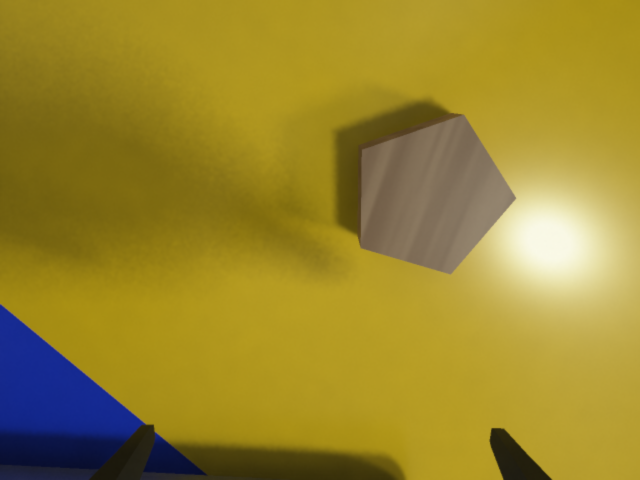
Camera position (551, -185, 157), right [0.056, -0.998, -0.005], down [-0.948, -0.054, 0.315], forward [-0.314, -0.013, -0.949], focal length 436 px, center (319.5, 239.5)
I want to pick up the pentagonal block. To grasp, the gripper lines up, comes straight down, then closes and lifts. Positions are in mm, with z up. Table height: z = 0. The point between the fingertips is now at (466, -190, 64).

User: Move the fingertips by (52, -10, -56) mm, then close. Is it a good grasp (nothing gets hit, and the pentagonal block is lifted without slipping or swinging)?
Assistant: No

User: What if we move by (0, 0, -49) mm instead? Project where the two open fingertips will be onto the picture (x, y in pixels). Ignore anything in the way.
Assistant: (202, 334) and (442, 337)

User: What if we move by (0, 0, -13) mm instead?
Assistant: (170, 398) and (474, 401)
